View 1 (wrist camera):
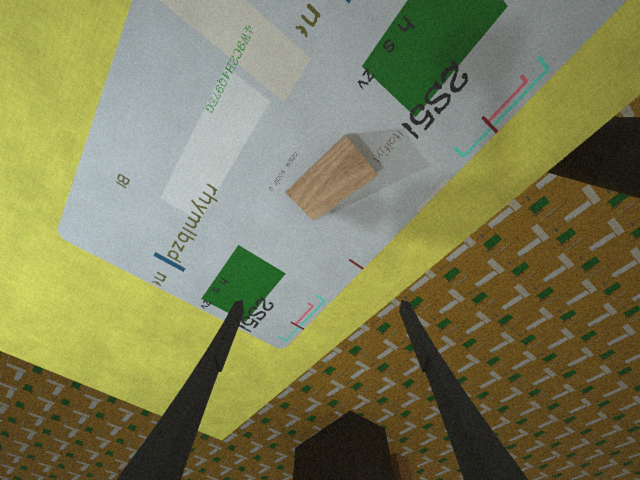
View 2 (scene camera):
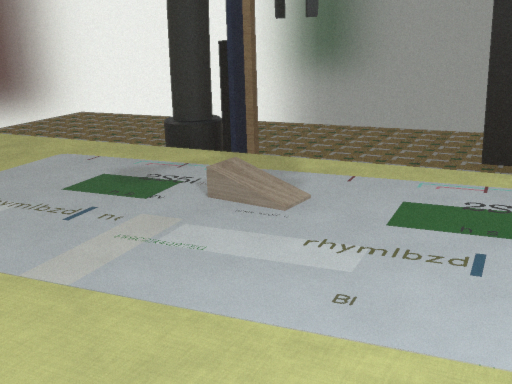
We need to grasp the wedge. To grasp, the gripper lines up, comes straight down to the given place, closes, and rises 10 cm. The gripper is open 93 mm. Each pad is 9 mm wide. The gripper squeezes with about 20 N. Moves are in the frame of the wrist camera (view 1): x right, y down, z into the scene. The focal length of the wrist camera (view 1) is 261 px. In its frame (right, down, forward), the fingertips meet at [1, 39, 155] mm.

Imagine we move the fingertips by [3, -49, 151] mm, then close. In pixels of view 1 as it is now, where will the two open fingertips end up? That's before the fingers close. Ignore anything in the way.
[283, 232] and [363, 231]

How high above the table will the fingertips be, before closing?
5 mm

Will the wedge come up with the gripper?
No.
